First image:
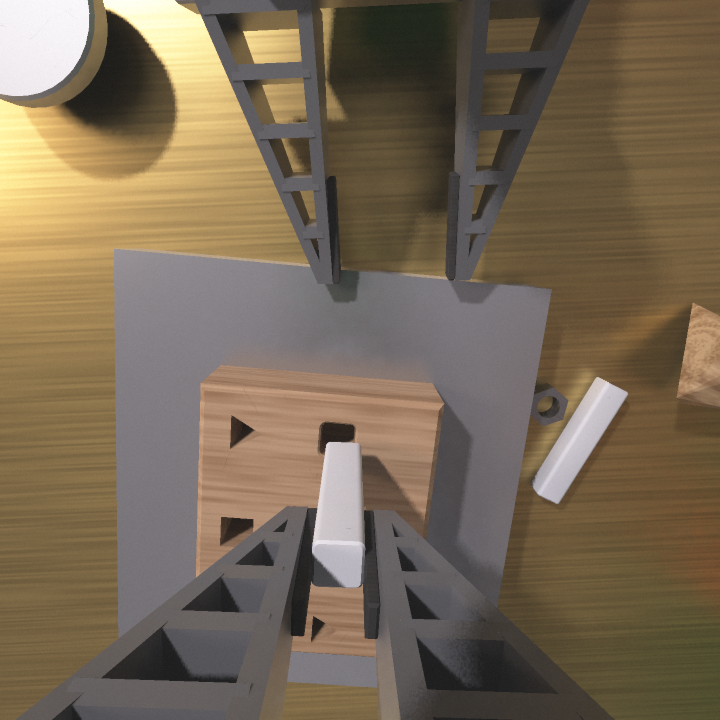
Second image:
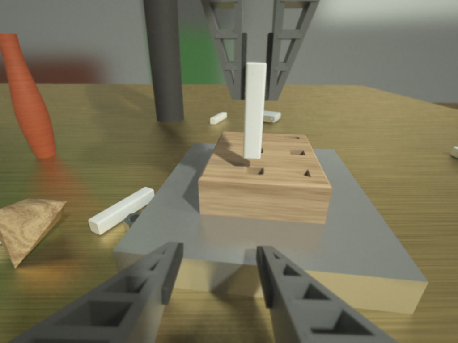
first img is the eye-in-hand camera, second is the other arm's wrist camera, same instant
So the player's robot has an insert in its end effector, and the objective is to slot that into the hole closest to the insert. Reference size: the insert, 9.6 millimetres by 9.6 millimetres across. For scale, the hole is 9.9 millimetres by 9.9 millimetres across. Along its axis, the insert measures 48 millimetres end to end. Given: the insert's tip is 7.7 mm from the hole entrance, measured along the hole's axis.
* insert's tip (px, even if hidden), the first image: (343, 458)
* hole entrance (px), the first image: (337, 440)
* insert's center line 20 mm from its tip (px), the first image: (341, 492)
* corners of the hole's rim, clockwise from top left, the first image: (321, 422), (356, 425), (353, 458), (318, 455)
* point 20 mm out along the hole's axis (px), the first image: (335, 470)
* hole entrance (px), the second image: (254, 170)
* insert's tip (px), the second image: (251, 156)
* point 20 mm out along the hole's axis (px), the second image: (256, 136)
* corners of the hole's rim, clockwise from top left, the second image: (246, 165), (263, 166), (263, 174), (244, 173)
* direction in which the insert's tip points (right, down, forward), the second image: [-0.01, 0.90, 0.43]
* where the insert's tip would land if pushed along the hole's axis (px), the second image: (251, 168)
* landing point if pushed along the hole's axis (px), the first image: (343, 447)
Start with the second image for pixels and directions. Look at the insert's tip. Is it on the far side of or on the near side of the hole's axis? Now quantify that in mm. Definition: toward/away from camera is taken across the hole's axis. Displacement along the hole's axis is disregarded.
1.8 mm to the far side
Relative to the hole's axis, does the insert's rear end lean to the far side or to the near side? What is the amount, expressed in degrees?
0°
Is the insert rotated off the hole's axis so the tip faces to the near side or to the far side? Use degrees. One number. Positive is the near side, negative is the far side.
0
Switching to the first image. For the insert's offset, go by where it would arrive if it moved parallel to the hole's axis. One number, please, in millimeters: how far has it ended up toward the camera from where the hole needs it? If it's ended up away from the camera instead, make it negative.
-1.9 mm
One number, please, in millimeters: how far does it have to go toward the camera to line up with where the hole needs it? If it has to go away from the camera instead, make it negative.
+1.9 mm
